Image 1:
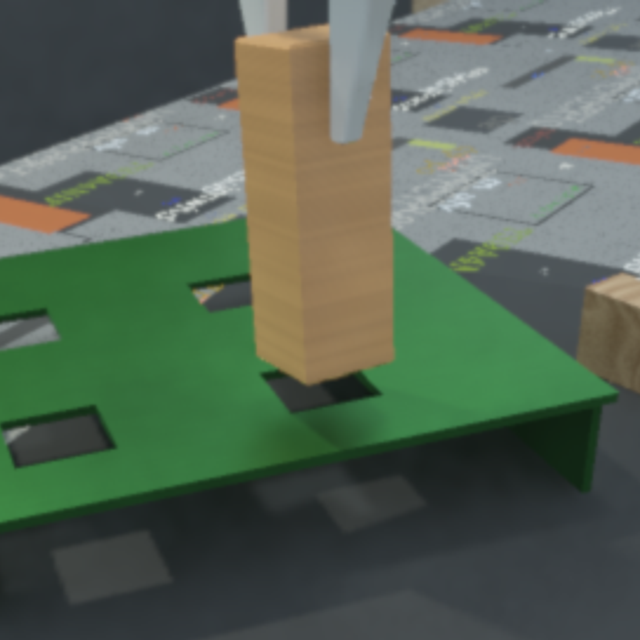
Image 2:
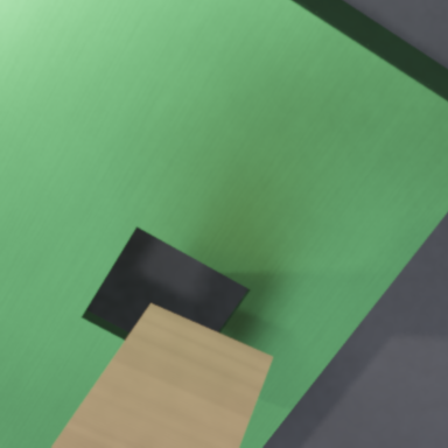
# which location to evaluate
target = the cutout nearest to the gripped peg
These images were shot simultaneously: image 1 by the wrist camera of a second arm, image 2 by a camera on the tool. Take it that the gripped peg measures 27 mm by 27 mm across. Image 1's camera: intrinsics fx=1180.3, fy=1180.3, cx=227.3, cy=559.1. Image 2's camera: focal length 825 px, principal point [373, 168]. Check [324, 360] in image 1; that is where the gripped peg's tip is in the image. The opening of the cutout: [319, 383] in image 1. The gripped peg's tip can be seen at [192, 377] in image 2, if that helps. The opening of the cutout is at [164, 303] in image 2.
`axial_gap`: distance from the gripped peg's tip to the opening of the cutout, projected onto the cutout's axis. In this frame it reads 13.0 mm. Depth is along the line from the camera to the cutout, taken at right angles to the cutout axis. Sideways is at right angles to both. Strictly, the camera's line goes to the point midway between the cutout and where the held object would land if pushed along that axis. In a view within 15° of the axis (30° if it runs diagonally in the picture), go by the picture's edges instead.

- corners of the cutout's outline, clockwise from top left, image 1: [258, 373], [346, 356], [384, 395], [291, 413]
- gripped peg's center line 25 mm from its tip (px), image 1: [320, 269]
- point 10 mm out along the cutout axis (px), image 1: [319, 351]
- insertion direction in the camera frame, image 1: [0.05, 0.82, 0.57]
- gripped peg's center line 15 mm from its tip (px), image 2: [168, 423]
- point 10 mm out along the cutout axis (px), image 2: [152, 330]
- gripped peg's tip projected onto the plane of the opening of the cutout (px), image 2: [205, 340]
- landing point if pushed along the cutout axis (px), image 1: [324, 403]
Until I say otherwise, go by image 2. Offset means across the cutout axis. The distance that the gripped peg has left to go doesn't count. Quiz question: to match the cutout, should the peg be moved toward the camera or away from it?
Toward it
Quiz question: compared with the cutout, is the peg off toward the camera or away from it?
Away from it
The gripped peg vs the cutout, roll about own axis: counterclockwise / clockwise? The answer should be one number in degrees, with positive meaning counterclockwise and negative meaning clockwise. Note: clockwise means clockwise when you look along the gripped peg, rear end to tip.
9
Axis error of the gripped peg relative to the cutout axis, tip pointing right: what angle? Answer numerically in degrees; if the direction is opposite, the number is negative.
5
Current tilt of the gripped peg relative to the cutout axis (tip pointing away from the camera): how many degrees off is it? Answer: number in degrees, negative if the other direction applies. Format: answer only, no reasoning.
1
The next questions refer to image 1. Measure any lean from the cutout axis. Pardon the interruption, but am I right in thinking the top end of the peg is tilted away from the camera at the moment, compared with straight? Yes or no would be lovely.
Yes
